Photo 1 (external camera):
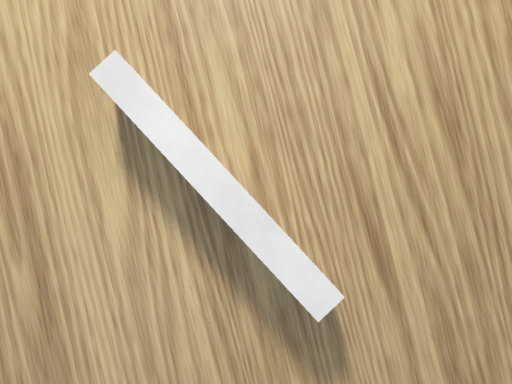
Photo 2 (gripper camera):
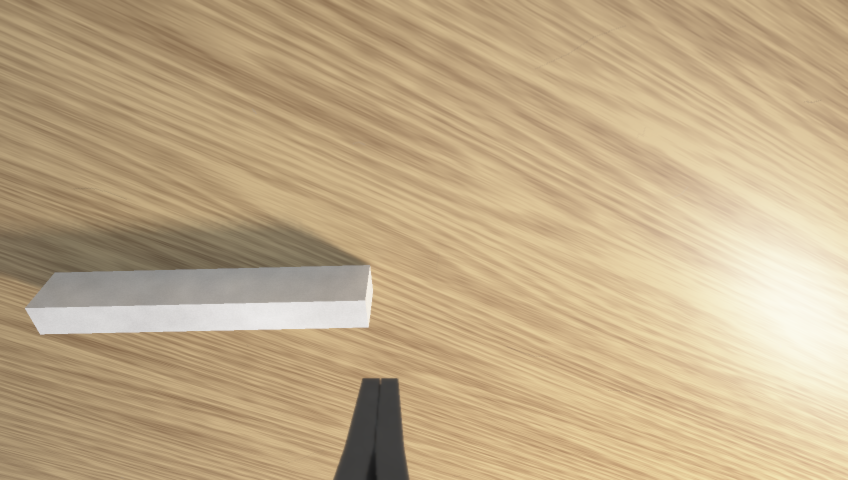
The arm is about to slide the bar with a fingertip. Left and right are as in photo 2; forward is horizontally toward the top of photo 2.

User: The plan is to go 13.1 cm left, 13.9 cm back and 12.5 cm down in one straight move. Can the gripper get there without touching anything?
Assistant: Yes
